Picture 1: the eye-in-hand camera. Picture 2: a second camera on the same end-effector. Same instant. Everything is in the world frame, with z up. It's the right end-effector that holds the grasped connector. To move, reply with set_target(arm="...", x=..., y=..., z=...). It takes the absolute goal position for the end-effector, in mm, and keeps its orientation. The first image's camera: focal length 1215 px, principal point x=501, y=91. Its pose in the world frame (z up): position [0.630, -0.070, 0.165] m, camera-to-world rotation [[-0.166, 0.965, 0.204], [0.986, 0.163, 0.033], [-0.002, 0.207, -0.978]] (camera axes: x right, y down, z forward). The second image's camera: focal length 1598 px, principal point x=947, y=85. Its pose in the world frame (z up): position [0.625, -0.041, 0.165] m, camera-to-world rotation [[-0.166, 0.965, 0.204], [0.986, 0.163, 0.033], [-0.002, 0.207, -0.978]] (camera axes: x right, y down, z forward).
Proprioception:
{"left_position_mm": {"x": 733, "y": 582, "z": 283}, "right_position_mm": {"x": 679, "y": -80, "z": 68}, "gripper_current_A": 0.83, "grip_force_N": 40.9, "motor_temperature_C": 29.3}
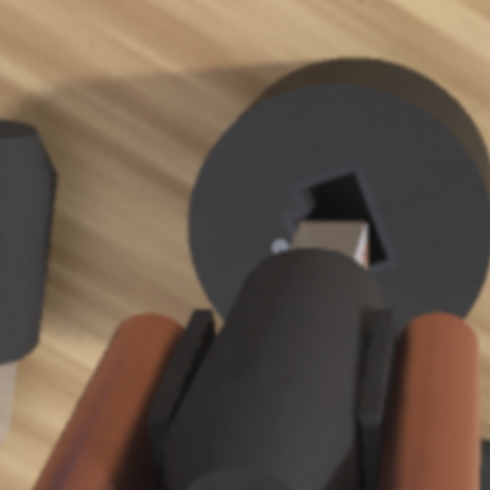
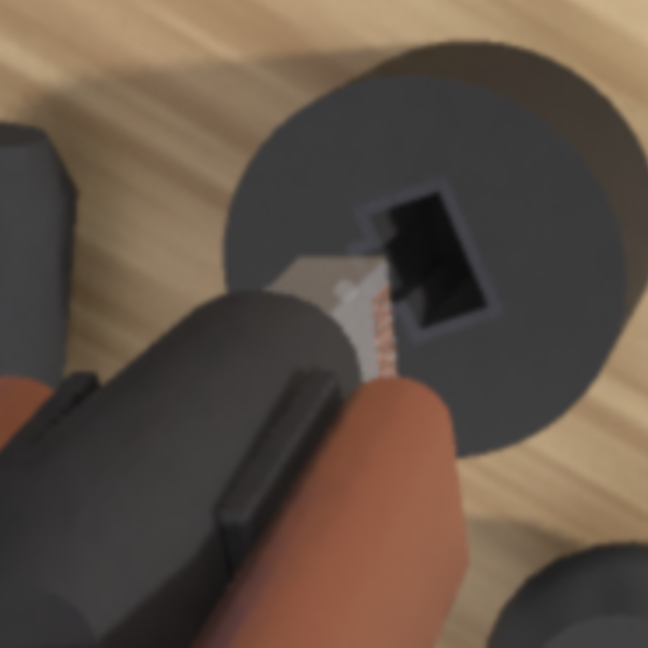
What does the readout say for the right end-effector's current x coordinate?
679
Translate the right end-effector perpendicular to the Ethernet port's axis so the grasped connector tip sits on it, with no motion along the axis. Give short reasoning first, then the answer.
Now at {"x": 679, "y": -80, "z": 68}
Move by {"x": 4, "y": -2, "z": 0}
x: 679 + 4 = 683
y: -80 - 2 = -82
z: 68 + 0 = 68
Answer: set_target(arm="right", x=683, y=-82, z=68)
